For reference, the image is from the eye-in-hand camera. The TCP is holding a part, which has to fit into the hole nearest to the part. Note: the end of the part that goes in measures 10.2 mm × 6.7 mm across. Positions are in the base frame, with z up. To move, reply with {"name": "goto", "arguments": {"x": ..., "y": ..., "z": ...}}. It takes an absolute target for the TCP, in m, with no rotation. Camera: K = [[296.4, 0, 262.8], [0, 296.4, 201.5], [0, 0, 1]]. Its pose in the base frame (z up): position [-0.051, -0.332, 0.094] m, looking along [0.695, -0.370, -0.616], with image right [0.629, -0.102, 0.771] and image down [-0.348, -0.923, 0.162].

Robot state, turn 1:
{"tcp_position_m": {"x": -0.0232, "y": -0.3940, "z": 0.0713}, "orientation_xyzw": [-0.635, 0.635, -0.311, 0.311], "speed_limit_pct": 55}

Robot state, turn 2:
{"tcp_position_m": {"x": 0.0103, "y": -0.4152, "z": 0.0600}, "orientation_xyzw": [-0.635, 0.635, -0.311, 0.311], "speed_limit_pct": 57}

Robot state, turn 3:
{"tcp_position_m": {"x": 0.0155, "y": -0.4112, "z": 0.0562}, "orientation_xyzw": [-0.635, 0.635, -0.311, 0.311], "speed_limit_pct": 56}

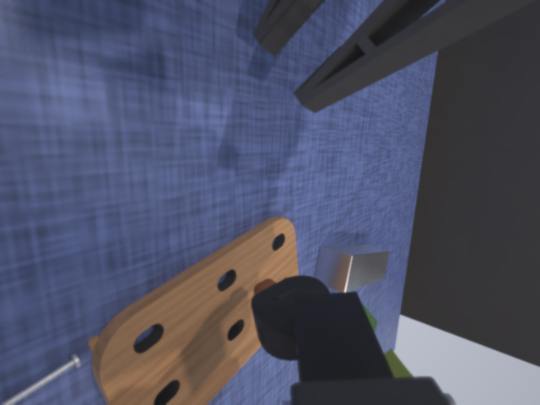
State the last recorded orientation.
[-0.635, 0.635, -0.311, 0.311]
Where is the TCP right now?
{"x": 0.0155, "y": -0.4112, "z": 0.0562}
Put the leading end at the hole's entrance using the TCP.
{"name": "goto", "arguments": {"x": 0.0093, "y": -0.4098, "z": 0.0408}}
